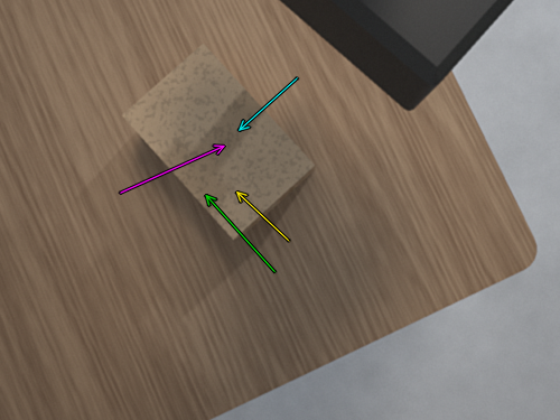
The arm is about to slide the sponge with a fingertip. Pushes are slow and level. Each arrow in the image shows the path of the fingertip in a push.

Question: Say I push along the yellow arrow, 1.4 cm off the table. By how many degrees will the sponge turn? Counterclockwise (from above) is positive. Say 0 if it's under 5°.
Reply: -7
